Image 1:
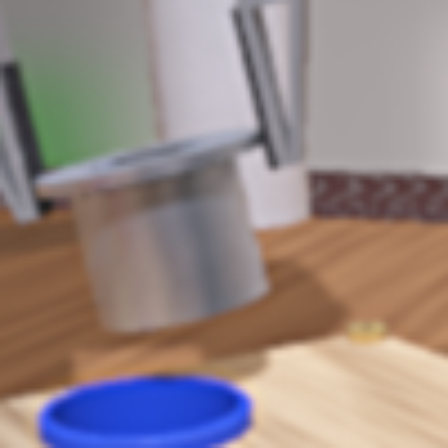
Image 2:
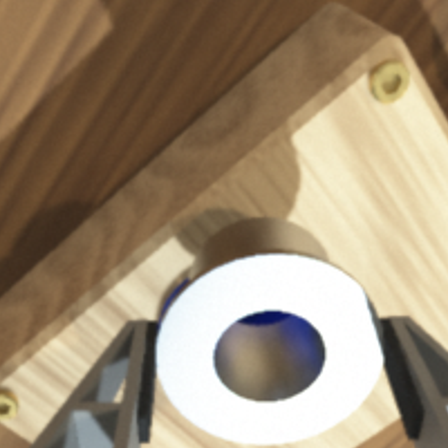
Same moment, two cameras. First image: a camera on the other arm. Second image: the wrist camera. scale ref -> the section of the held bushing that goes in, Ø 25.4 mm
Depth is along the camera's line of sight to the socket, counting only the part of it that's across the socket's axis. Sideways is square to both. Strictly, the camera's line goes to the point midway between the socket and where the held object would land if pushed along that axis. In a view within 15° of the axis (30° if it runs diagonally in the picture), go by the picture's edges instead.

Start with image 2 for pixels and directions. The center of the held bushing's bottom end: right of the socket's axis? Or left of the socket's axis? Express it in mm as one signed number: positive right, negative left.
+8.2
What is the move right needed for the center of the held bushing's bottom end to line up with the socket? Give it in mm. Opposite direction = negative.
-8.2
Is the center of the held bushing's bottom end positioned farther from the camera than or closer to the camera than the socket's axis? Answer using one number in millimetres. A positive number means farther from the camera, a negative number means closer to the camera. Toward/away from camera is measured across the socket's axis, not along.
-15.0
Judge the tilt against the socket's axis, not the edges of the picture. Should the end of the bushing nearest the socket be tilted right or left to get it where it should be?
left
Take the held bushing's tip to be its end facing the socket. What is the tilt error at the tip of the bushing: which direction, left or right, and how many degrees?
Right, 8.9°
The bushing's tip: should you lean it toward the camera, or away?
toward
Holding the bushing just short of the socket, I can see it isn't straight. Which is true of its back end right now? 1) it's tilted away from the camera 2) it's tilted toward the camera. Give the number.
2
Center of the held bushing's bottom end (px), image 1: [184, 305]
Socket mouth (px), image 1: [144, 405]
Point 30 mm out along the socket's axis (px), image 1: [128, 193]
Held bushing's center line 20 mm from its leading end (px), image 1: [152, 174]
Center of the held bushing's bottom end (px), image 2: [260, 284]
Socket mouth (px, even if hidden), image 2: [233, 335]
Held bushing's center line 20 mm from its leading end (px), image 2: [268, 347]
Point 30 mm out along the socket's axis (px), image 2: [268, 430]
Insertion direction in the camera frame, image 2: [-0.16, -0.61, 0.77]
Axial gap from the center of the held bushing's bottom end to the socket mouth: 10.2 mm
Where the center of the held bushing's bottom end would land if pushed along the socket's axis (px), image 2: [248, 258]
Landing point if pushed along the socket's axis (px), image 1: [188, 371]
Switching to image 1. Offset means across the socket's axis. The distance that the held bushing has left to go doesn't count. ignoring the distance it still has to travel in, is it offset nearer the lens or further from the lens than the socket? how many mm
further from the lens, 15.7 mm
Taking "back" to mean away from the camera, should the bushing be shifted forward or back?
forward
